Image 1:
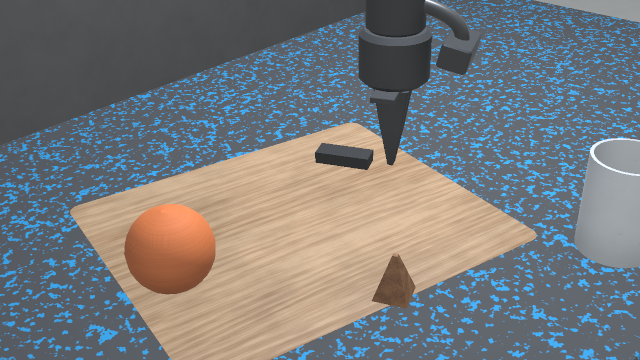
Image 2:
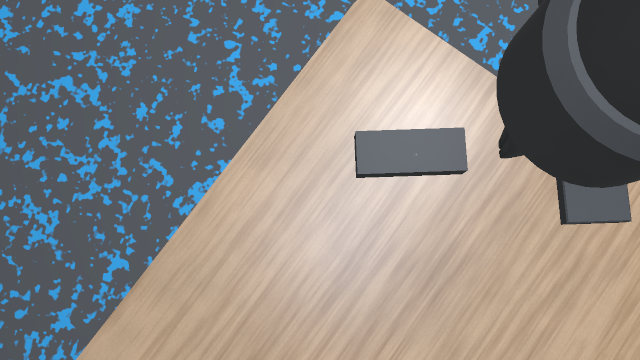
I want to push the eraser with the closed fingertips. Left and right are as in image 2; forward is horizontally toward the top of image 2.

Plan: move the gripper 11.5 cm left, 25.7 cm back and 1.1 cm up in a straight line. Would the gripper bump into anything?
Yes.
